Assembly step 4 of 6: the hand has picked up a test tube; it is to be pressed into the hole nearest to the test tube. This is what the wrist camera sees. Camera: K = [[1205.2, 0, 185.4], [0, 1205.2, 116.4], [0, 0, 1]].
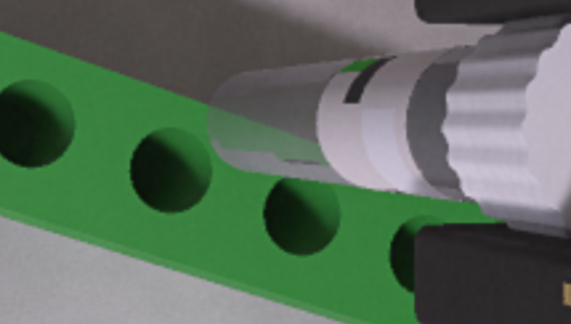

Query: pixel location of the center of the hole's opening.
(171, 170)
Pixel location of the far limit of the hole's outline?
(211, 164)
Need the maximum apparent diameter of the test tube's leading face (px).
90
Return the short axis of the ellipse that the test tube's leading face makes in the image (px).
85
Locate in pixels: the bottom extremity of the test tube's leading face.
(258, 165)
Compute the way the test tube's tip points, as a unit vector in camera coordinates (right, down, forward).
[-0.26, 0.00, 0.96]
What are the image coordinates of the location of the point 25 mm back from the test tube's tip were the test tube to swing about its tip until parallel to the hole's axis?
(314, 108)
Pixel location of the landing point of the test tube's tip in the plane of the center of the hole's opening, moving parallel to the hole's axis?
(173, 137)
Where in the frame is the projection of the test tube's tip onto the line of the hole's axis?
(249, 162)
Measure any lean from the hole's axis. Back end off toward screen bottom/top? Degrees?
Toward screen bottom, 4°
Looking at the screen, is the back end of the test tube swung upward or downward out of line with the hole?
downward
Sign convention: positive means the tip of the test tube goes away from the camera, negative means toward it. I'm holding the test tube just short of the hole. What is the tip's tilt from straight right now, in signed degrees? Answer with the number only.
2
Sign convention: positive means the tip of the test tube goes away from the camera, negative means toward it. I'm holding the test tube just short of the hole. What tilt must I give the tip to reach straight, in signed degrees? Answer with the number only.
-2
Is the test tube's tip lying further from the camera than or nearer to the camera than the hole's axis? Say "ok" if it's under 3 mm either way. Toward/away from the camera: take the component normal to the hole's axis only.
ok
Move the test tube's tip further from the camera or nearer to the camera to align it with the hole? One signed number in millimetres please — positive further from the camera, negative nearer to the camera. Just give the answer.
-2
